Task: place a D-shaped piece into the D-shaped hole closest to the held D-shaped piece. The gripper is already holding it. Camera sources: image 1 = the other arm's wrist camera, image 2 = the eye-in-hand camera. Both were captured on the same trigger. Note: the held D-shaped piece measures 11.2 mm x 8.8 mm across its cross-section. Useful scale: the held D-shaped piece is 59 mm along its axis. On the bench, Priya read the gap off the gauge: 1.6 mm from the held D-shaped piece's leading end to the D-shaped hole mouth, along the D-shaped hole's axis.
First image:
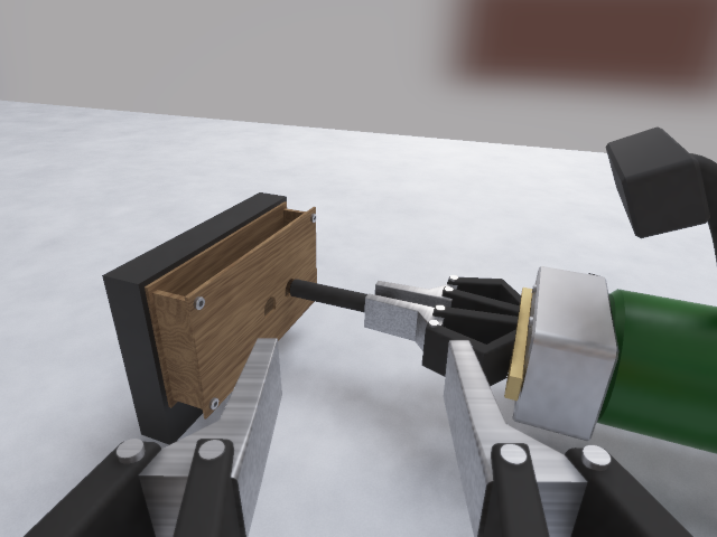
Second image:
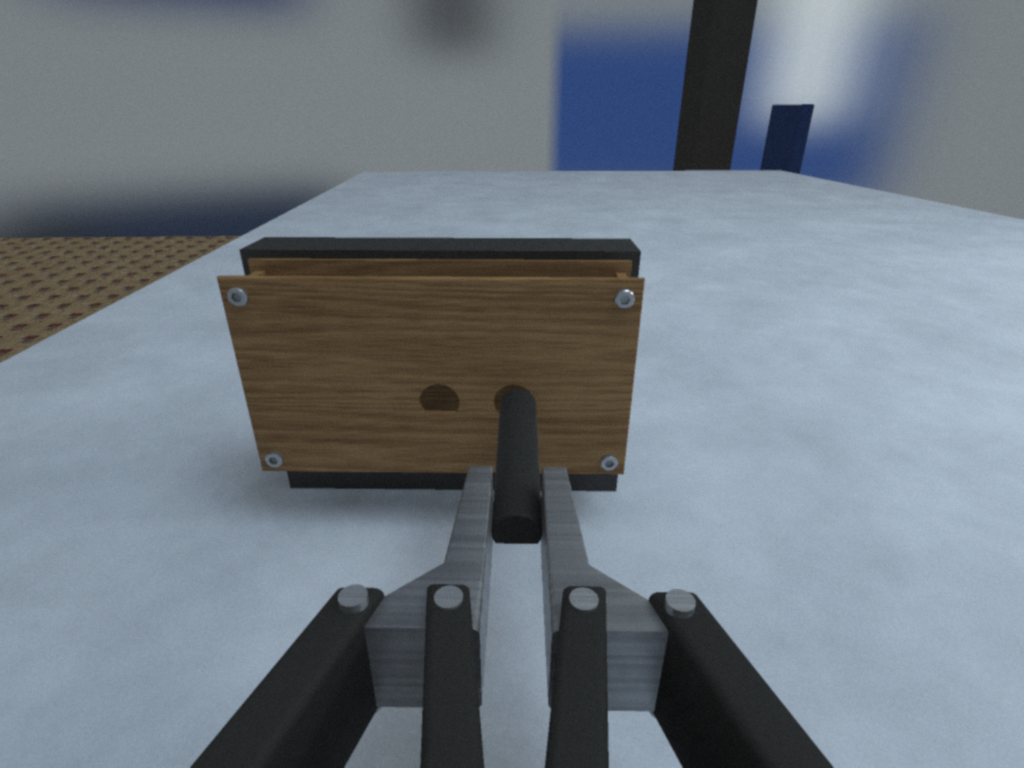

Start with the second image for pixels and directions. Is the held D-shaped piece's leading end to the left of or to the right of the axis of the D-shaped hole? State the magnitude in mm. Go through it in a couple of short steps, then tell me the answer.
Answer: Leading end at (518, 403), D-shaped hole at (513, 402)
Gap along the axis ≈ 1.6 mm
Pushed straight in, it lands at (518, 401)
Its miss has a component of 4.4 px right
Scale that way ≈ 3.18 px/mm
Offset = 4.4 / 3.18 = 1.4 mm
Final answer: 1.4 mm right
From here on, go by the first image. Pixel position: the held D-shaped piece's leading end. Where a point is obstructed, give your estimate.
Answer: (293, 287)
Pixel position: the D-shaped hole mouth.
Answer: (290, 289)
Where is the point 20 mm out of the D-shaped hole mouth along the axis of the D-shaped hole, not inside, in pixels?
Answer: (320, 295)
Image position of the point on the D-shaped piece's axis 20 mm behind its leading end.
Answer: (324, 294)
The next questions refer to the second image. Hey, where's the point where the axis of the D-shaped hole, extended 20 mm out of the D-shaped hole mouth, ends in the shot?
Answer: (512, 436)
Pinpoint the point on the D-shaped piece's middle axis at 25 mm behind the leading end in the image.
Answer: (517, 447)
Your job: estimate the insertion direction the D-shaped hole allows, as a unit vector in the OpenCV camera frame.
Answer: [0.01, -0.44, 0.90]
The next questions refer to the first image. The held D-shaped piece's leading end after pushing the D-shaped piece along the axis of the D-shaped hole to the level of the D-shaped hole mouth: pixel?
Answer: (291, 287)
